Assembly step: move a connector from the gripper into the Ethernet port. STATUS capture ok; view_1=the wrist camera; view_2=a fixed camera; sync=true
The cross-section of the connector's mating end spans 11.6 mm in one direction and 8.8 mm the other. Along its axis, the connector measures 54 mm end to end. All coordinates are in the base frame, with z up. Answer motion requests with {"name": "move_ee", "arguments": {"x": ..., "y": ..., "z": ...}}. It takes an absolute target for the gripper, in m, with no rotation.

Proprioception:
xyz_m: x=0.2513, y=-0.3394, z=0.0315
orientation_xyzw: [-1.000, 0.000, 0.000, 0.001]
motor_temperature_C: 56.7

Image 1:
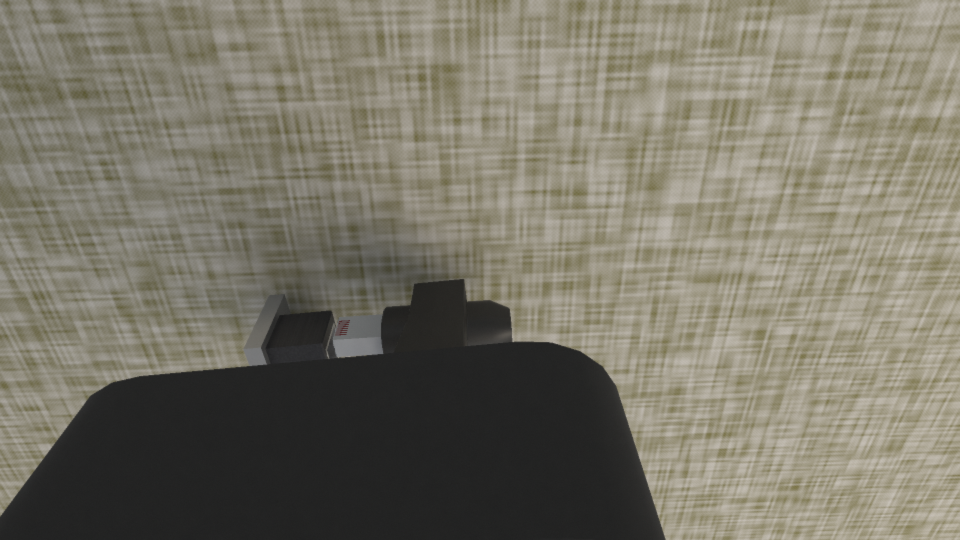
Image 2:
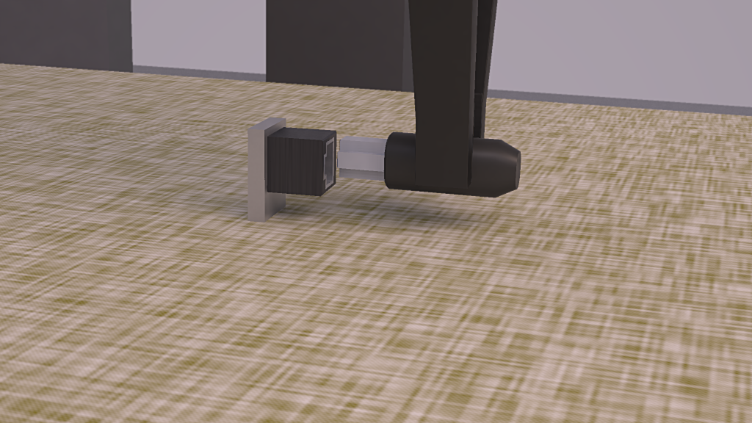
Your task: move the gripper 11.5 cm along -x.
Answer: {"name": "move_ee", "arguments": {"x": 0.1363, "y": -0.3394, "z": 0.0315}}
